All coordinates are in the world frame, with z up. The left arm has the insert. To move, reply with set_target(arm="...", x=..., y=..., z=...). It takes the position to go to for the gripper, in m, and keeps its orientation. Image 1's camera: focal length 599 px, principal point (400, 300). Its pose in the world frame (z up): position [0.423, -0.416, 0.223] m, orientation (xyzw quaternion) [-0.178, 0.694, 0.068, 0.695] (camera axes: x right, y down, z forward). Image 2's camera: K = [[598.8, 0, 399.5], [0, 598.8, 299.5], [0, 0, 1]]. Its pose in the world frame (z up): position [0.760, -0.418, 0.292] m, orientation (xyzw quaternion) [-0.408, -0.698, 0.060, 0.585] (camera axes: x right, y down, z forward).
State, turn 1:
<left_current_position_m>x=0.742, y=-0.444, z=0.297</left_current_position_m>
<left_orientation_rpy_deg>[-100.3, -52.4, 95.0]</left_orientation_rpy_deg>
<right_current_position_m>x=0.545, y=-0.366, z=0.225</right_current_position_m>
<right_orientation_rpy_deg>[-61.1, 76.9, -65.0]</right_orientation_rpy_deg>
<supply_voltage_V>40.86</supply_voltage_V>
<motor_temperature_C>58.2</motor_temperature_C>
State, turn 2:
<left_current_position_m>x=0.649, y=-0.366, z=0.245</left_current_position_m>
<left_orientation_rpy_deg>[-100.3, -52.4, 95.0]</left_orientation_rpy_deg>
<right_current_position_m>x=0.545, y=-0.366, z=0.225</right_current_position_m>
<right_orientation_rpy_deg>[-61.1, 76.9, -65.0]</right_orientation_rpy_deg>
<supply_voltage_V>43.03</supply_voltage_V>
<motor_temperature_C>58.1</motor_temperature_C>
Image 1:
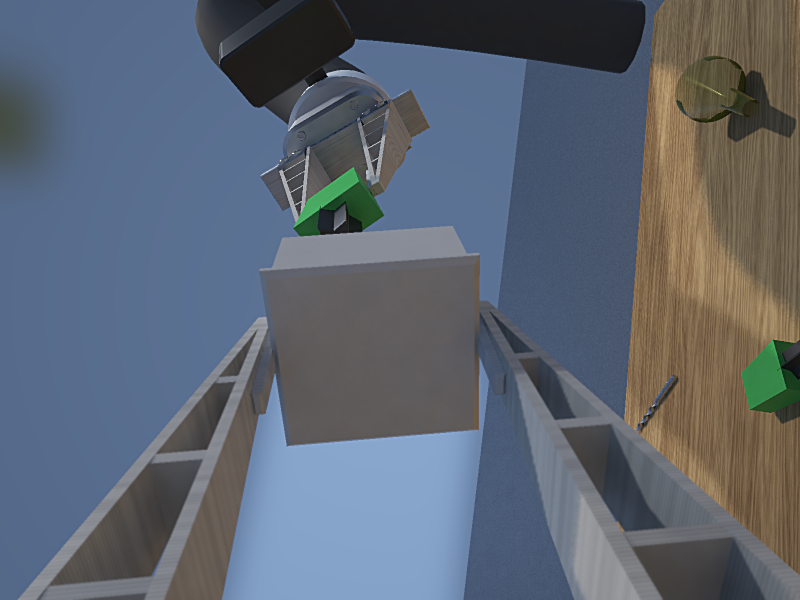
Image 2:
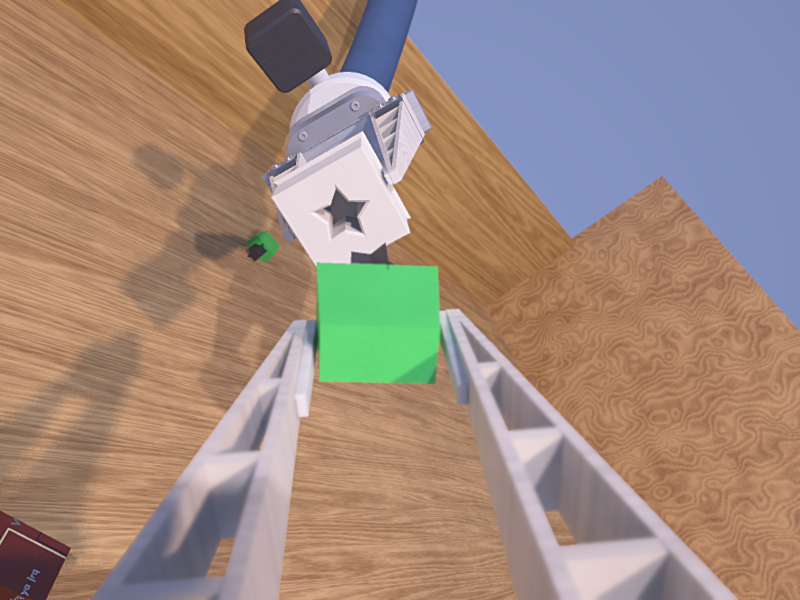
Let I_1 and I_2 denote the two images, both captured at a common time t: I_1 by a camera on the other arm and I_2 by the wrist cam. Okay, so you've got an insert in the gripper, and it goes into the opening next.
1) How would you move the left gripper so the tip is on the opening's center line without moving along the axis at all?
set_target(arm="left", x=0.650, y=-0.372, z=0.236)
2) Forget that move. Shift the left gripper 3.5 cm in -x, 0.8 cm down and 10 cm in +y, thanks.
set_target(arm="left", x=0.614, y=-0.266, z=0.237)
